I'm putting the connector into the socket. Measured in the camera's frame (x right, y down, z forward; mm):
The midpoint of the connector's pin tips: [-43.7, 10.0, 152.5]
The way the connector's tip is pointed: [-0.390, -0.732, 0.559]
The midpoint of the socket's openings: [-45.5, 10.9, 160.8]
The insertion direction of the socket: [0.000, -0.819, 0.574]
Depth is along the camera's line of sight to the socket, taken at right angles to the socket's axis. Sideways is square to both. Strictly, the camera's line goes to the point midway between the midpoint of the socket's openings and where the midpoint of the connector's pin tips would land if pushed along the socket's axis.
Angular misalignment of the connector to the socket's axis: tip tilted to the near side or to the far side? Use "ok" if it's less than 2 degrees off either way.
far side

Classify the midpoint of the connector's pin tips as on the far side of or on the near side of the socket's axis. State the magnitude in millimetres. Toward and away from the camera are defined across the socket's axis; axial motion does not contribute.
near side, 7.6 mm

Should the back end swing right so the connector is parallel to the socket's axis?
no
